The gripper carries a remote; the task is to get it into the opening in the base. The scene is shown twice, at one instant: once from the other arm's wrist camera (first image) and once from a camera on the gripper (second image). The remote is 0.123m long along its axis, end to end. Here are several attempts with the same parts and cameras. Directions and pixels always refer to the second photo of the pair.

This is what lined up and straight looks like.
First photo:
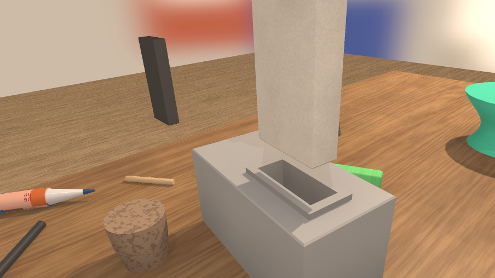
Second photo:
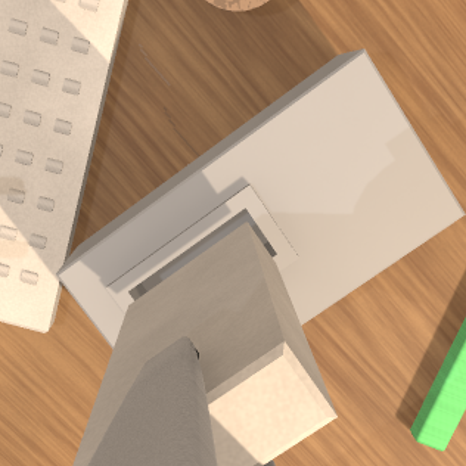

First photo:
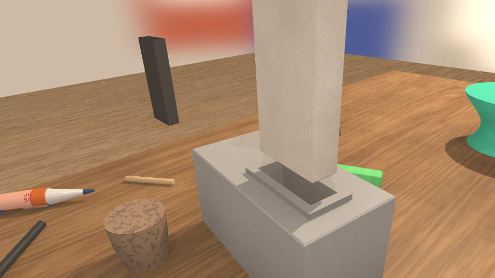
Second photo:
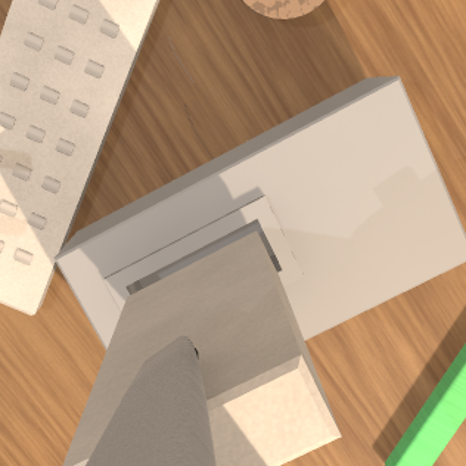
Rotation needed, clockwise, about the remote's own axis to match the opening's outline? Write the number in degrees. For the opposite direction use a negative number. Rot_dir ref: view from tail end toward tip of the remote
0.0
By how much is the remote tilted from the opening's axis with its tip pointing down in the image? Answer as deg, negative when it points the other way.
0.2
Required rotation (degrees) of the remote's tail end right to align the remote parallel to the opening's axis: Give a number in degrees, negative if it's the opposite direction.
0.1
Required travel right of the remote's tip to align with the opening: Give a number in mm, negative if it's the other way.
0.2
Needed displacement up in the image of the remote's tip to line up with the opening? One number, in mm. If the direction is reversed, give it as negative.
0.3
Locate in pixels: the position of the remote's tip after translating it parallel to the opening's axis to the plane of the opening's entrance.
(203, 279)
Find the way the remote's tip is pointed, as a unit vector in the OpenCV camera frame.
[0.00, -0.32, 0.95]
